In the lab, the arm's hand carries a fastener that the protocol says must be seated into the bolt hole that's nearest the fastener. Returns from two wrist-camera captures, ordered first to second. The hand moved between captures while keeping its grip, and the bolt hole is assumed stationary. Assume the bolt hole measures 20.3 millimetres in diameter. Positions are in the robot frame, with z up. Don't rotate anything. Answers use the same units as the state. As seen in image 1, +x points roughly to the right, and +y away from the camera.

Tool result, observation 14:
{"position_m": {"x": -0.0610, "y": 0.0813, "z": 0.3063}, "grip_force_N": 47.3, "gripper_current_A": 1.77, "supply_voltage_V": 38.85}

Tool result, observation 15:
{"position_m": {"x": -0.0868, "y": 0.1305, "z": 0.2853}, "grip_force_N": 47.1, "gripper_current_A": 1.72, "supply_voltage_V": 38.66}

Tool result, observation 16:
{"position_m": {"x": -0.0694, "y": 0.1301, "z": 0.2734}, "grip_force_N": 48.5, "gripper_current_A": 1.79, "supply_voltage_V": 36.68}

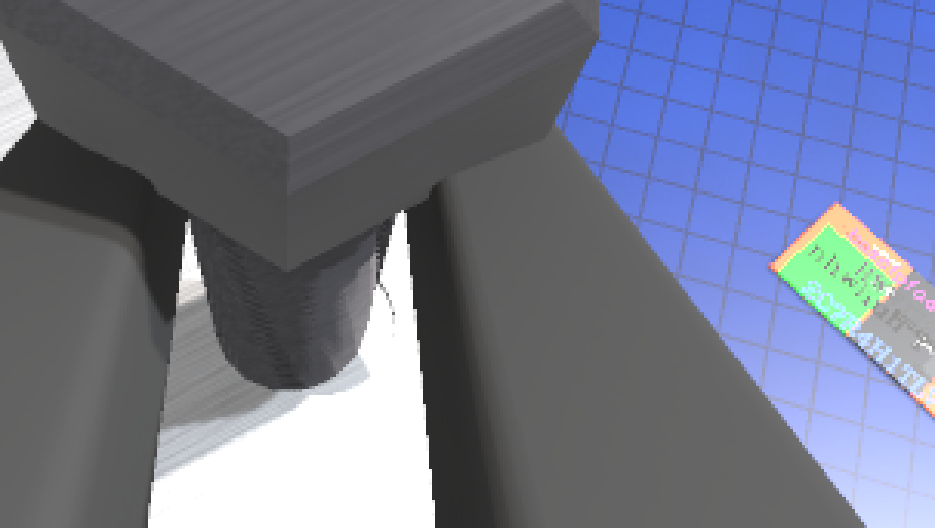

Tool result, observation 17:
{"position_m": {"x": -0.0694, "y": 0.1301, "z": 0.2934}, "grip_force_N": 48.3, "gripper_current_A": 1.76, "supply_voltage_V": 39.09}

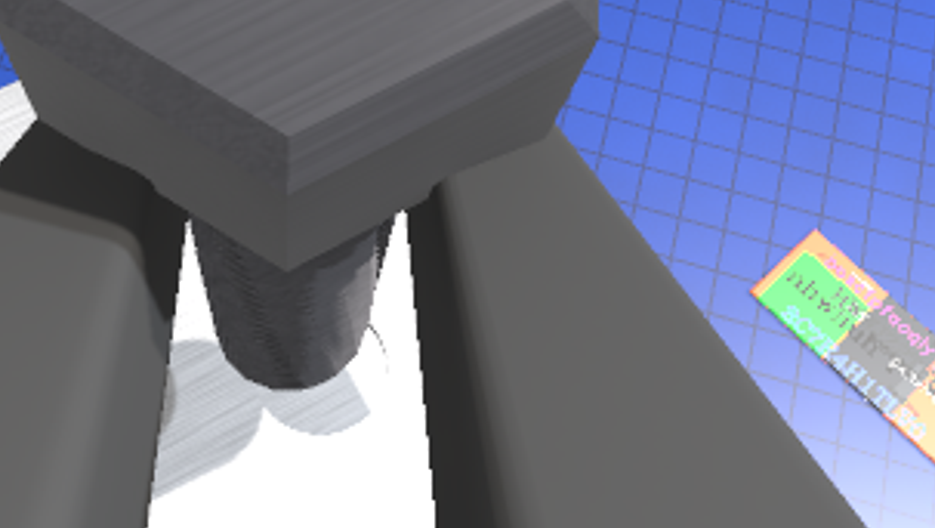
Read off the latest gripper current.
1.76 A
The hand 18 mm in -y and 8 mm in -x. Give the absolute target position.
{"x": -0.0774, "y": 0.1121, "z": 0.2934}
